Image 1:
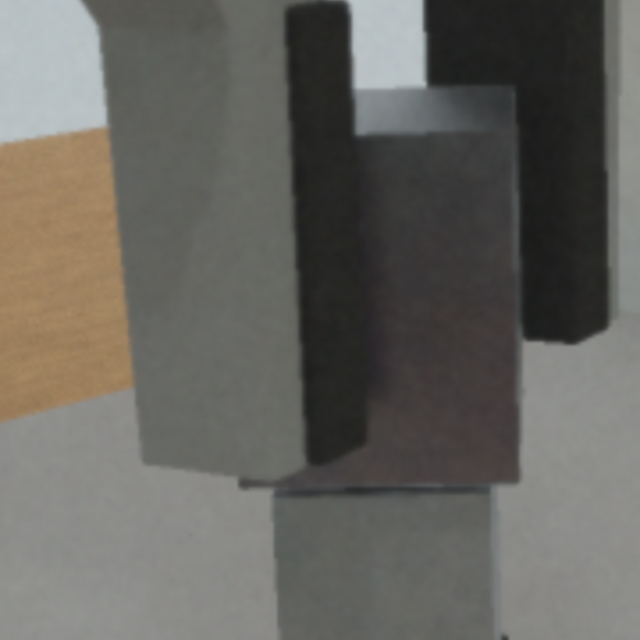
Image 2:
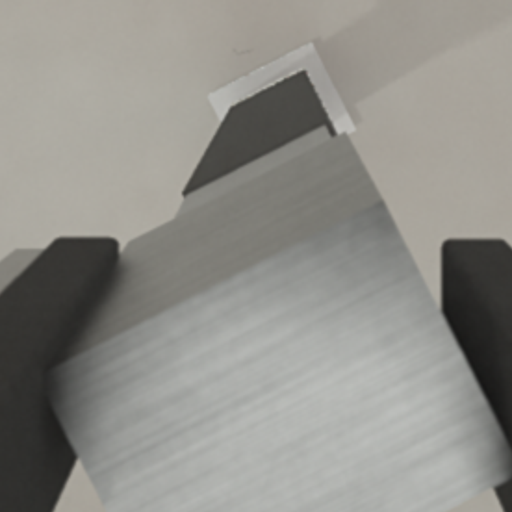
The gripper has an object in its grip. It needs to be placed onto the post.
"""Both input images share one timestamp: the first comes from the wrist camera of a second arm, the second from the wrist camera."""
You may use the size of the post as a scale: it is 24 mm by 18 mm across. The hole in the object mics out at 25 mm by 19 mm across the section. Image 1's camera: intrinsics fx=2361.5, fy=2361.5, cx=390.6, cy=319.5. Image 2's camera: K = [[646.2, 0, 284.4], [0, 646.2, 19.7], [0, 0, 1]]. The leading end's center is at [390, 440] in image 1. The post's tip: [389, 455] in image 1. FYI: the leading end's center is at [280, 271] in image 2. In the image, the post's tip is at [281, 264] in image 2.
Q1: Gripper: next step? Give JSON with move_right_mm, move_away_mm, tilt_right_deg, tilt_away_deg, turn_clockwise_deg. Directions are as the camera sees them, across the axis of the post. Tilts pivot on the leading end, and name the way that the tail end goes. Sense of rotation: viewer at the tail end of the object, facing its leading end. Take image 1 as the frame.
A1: {"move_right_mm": -0.1, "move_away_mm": 0.2, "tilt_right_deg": 0, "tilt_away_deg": 0, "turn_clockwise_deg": 0}
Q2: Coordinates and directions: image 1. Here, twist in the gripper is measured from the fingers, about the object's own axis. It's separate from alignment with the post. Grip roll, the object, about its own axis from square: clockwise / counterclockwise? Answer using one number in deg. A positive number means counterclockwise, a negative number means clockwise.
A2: +27
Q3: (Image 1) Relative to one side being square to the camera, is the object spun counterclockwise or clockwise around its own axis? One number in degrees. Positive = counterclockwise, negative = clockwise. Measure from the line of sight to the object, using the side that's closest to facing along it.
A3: -4
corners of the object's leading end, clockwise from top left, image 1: [277, 400], [523, 395], [520, 485], [238, 491]
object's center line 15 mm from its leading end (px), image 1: [383, 271]
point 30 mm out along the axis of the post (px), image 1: [376, 113]
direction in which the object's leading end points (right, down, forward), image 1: [0.04, 0.98, 0.22]
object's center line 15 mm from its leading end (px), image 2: [280, 332]
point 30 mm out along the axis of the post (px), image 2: [282, 418]
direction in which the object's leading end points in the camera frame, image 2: [0.00, -0.01, 1.00]
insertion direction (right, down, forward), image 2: [0.00, -0.01, 1.00]
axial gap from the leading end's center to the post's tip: 1.4 mm
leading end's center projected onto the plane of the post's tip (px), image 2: [280, 266]
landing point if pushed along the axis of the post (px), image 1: [390, 456]
